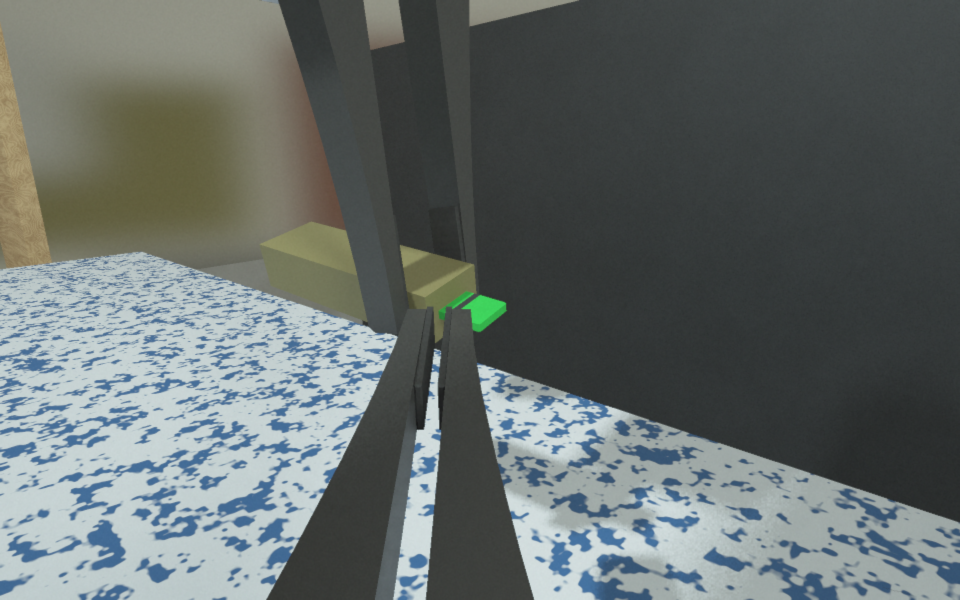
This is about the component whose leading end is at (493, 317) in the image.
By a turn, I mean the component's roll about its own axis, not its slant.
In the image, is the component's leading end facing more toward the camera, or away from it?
Toward
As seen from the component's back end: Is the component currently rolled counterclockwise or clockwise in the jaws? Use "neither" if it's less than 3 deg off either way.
Clockwise
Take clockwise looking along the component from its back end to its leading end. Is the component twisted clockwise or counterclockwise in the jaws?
Clockwise
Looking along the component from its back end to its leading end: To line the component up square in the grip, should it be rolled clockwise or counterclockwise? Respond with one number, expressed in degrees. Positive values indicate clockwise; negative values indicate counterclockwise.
-14
